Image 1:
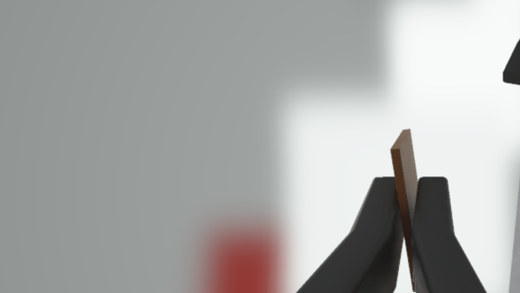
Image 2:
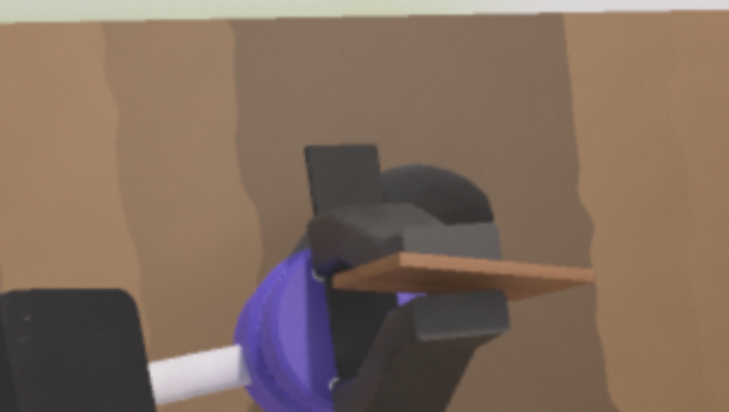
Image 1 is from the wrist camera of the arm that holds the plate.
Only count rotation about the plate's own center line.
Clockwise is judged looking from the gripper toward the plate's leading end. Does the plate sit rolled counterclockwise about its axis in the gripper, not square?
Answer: Yes
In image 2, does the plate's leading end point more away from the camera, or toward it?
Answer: Toward
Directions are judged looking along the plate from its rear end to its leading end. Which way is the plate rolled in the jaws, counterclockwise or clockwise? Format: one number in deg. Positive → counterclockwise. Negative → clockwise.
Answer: 7
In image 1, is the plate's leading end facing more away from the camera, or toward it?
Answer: Away
